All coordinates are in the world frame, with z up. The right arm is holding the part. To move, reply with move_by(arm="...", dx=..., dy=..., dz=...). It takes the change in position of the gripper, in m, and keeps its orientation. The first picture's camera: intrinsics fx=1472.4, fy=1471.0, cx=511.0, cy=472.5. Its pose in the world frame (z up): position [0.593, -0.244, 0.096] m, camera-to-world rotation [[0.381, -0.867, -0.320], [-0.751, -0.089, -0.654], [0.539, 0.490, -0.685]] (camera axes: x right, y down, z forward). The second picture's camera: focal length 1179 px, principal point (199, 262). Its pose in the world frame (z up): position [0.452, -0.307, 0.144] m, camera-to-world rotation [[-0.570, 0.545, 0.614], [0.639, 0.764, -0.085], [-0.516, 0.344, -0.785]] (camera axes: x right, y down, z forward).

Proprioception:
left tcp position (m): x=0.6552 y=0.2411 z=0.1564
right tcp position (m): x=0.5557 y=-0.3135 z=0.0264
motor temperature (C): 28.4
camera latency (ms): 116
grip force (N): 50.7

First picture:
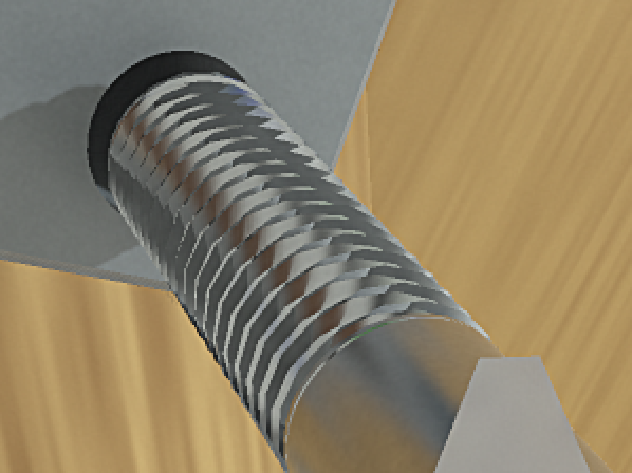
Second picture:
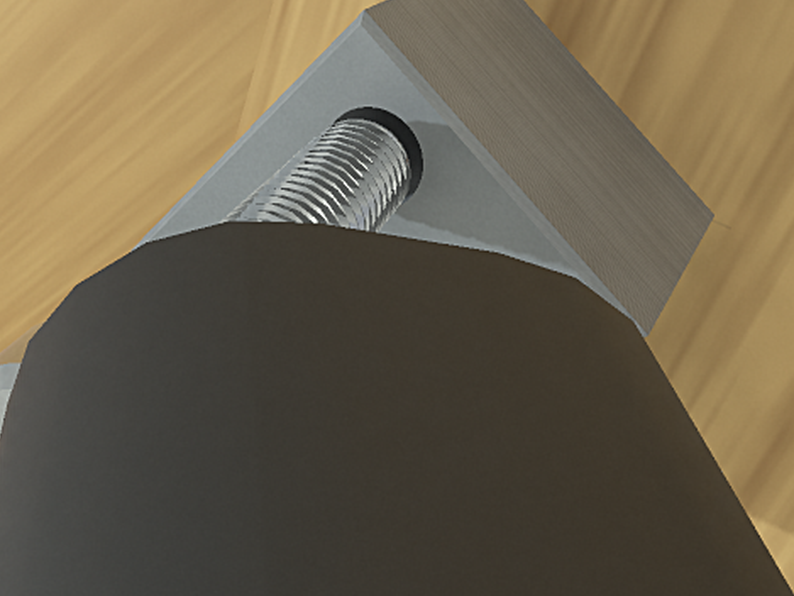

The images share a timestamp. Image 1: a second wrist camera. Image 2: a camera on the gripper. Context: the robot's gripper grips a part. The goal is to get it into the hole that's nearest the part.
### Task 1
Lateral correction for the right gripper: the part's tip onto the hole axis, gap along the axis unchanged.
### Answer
move_by(arm="right", dx=0.0000, dy=-0.0001, dz=0.0000)
